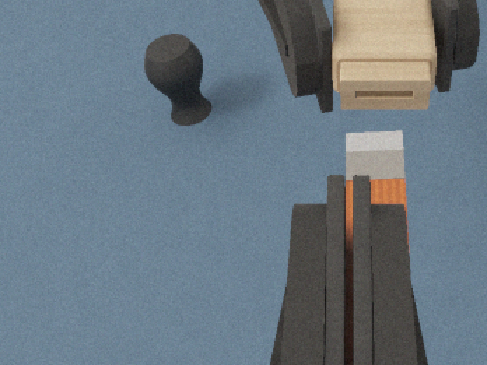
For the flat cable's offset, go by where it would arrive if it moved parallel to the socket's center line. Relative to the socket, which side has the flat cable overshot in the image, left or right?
Left

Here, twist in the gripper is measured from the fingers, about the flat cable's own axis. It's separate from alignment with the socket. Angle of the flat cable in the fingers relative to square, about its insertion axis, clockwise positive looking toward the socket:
-4°

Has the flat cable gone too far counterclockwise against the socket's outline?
Yes

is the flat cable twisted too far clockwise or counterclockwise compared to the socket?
counterclockwise

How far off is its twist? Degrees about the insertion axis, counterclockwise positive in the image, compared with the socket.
+4

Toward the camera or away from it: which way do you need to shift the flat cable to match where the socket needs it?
Away

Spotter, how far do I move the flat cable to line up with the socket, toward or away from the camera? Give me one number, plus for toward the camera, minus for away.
-8 mm
